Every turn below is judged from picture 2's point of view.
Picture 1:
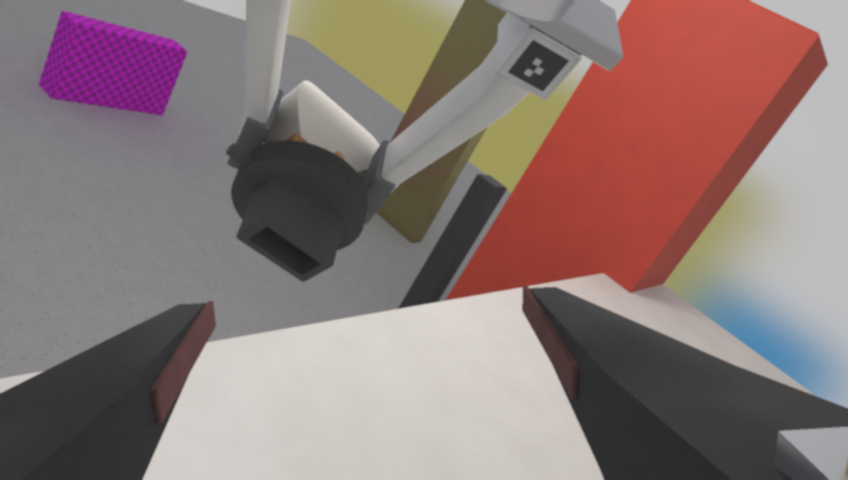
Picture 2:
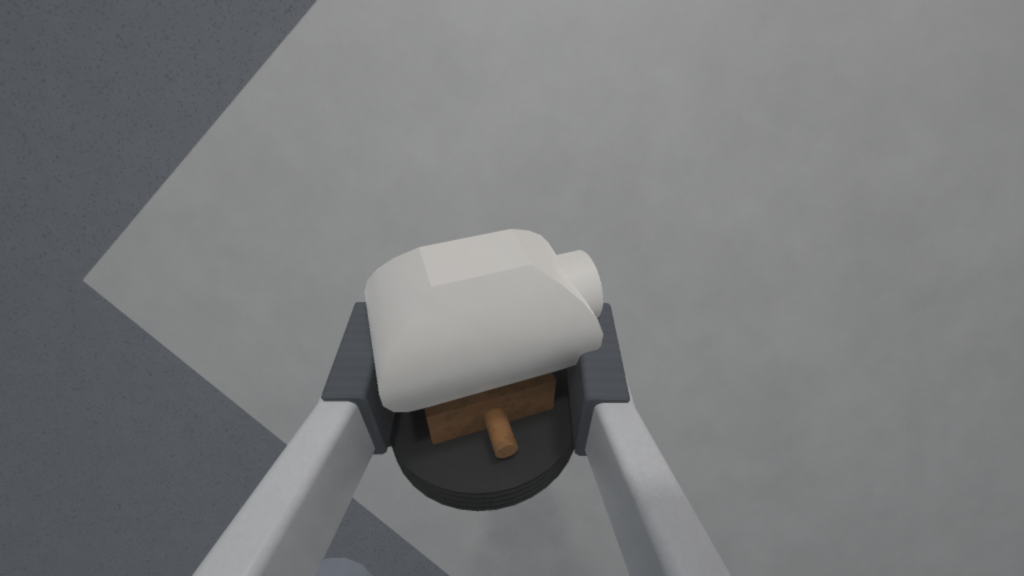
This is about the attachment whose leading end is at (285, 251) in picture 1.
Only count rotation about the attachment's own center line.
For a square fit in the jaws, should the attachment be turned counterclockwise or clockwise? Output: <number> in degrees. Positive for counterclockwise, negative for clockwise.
-19
